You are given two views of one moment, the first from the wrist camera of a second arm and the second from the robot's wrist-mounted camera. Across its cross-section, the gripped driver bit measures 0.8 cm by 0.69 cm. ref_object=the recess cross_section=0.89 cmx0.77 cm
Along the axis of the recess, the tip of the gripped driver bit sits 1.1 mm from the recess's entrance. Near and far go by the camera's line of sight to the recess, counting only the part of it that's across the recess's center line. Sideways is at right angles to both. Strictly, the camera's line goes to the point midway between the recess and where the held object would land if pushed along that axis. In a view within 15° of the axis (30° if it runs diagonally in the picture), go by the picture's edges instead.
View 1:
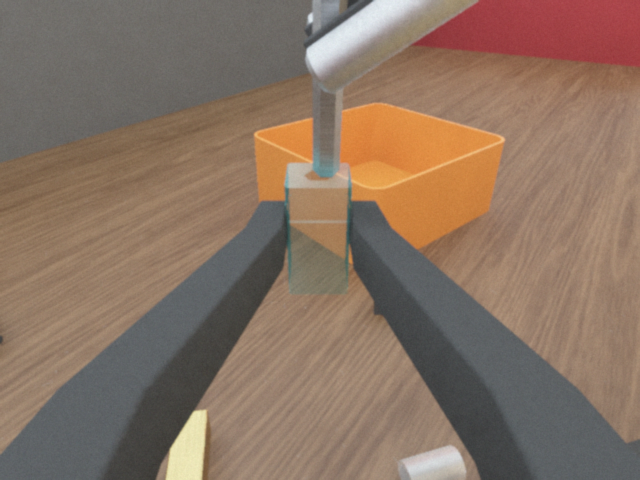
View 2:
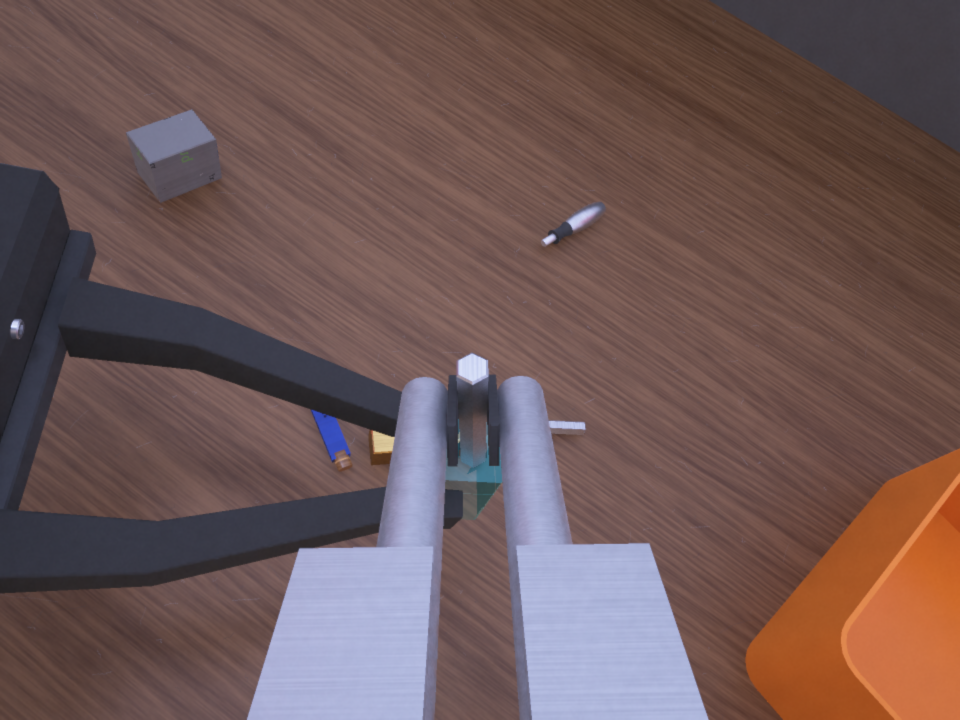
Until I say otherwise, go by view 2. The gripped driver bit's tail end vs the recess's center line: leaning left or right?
left
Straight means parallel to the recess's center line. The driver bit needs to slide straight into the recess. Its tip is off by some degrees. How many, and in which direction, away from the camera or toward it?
6 degrees, away from the camera.
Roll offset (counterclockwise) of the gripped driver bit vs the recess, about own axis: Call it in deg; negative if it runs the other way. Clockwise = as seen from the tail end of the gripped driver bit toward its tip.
0
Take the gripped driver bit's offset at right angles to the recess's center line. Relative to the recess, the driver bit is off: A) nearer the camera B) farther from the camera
A
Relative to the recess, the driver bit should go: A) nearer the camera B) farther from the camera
B
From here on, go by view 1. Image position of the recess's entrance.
[318, 174]
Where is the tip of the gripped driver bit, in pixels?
[326, 171]
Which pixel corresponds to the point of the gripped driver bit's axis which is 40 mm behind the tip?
[329, 32]
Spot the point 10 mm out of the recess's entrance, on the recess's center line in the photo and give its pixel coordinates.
[318, 142]
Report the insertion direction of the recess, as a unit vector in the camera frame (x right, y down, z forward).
[0.00, 0.85, 0.53]
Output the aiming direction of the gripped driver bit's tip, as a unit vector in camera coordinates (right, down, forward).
[-0.01, 0.73, 0.68]
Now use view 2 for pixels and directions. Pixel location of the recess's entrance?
[472, 449]
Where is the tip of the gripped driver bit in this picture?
[473, 455]
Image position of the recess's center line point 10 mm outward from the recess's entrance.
[479, 436]
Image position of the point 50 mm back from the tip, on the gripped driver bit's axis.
[472, 376]
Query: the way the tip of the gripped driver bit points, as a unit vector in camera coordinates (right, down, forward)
[-0.01, 0.47, 0.88]
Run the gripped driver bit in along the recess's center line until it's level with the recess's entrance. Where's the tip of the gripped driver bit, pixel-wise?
[472, 456]
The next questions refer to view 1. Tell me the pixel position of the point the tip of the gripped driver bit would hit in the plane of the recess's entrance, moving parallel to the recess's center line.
[326, 174]
